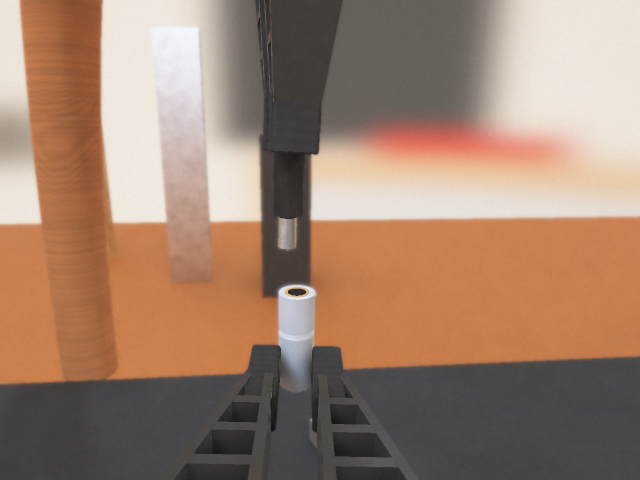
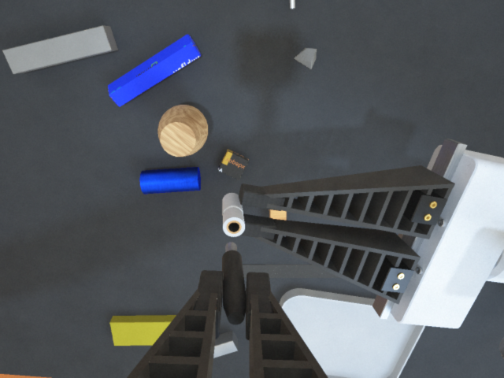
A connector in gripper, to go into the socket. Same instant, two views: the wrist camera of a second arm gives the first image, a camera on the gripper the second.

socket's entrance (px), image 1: (296, 292)
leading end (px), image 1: (287, 249)
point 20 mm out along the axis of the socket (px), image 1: (297, 230)
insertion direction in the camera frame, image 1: [-0.02, 0.95, 0.30]
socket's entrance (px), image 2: (233, 227)
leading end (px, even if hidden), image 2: (230, 246)
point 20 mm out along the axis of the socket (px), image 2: (235, 248)
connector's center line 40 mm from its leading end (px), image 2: (234, 301)
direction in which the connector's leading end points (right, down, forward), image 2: [-0.07, -0.37, 0.92]
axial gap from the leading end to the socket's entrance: 13.6 mm
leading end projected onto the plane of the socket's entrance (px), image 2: (230, 232)
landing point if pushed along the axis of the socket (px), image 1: (286, 290)
